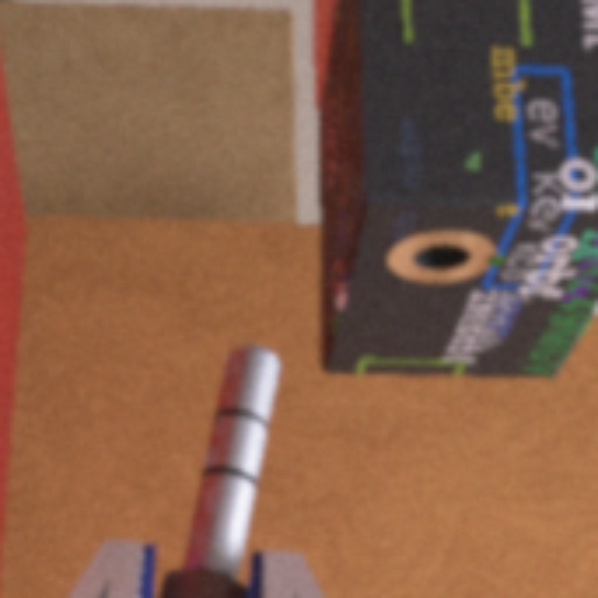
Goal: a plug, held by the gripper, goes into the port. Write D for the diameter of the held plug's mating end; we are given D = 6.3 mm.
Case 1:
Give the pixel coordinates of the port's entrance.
(441, 257)

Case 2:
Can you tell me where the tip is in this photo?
(254, 354)

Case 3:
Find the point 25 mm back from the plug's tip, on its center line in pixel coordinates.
(215, 545)

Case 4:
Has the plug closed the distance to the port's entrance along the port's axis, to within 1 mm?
No

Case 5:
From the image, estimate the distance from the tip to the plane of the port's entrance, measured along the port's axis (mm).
8.1 mm

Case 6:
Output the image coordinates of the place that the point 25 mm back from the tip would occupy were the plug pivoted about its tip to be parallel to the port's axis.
(253, 555)

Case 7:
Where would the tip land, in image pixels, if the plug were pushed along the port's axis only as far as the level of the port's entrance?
(254, 293)

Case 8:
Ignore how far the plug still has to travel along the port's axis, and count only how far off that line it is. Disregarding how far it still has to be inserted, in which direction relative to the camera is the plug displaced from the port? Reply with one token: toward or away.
away

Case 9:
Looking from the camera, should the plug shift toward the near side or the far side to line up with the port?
Near side

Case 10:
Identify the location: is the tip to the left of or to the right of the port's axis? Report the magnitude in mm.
Left, 22.1 mm

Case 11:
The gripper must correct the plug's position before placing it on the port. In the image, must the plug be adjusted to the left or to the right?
To the right

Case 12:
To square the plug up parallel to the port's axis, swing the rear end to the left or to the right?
Right

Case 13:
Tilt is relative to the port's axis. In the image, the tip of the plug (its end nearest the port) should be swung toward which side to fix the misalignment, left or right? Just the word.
left

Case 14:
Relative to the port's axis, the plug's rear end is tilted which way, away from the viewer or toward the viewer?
Toward

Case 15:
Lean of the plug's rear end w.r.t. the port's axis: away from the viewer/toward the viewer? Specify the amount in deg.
Toward, 6 degrees

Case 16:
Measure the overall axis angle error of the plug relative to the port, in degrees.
11 degrees
